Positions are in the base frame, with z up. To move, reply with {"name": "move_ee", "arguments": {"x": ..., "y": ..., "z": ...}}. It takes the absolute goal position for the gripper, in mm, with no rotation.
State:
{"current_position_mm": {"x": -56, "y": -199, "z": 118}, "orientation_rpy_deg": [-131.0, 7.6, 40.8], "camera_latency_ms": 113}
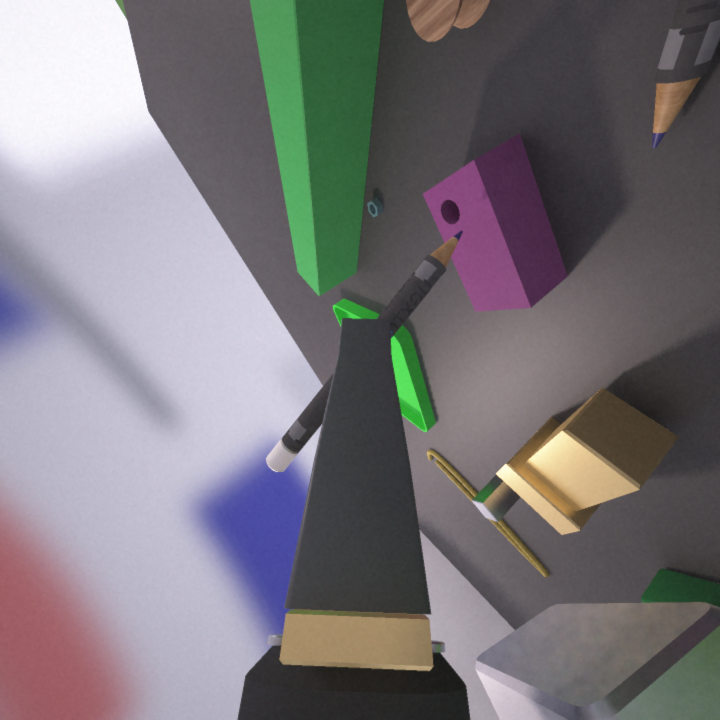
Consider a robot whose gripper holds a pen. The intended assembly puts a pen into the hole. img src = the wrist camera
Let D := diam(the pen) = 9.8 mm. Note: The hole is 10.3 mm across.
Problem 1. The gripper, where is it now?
{"x": -56, "y": -199, "z": 118}
